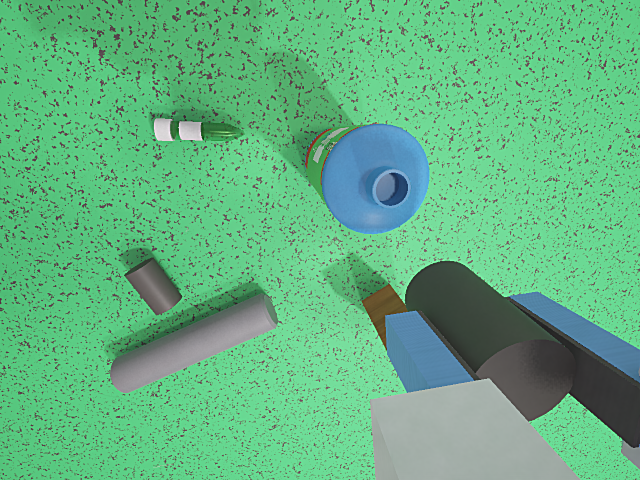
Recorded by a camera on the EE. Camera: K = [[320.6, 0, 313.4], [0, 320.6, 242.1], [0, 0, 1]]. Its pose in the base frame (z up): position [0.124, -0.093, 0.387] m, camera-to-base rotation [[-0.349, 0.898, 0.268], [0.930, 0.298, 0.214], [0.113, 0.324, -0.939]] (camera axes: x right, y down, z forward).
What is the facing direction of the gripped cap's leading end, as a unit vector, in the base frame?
[-0.04, 0.01, -1.00]
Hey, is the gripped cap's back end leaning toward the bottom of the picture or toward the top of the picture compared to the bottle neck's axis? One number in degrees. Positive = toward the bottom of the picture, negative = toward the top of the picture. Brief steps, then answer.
Leading end at [440, 293]
30 mm back along its center line: [515, 377]
If it were straight, that would be at [520, 372]
The difference has a component of 5.2 px toward the bottom of the picture
At about 4.63 px/mm, that's 5.2 / 4.63 = 1.1 mm
Its back end leans asin(1.1 / 30) = 2° that way, so its leading end points toward the top of the picture
Answer: 2
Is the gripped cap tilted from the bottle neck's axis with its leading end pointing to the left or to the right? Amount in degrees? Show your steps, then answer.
Leading end at [440, 293]
30 mm back along its center line: [515, 377]
If it were straight, that would be at [520, 372]
The difference has a component of 4.2 px to the left
At about 5.14 px/mm, that's 4.2 / 5.14 = 0.8 mm
Its back end leans asin(0.8 / 30) = 2° that way, so its leading end points to the right
Answer: Right, 2 degrees
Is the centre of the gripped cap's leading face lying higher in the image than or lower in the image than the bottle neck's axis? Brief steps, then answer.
Leading end at [440, 293], bottle neck at [392, 189]
Gap along the axis ≈ 35.2 mm
Pushed straight on, it lands at [394, 248]
Its miss has a component of 59.6 px toward the bottom of the picture
Scale that way ≈ 2.7 px/mm
Offset = 59.6 / 2.7 = 22.1 mm
Answer: Lower
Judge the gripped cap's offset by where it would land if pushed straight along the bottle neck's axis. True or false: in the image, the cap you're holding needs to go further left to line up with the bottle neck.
True
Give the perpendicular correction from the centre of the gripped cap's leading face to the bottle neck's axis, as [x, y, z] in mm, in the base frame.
[-19.7, -10.3, 0.0]
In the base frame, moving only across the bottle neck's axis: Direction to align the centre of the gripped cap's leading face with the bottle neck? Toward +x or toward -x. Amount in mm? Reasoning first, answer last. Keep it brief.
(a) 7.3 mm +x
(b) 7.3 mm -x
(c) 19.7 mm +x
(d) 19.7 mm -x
Move to the right ≈ -2.7 mm, along [-0.35, 0.94, 0.00]
Move toward the bottom of the picture ≈ -22.0 mm, along [0.94, 0.35, 0.00]
x: -2.7 × -0.35 + -22.0 × 0.94 = -19.7 mm
Answer: d
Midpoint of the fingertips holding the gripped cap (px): [461, 323]
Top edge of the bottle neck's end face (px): [393, 168]
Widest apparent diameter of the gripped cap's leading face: 75 px
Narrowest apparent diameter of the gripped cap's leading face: 60 px
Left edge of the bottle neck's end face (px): [372, 189]
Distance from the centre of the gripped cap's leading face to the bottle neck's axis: 22.2 mm
